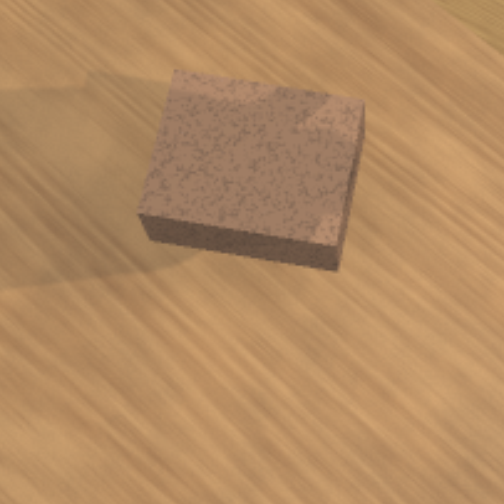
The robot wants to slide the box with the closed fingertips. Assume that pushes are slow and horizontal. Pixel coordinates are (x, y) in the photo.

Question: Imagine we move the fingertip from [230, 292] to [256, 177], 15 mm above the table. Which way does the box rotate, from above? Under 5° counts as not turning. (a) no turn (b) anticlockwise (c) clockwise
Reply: a
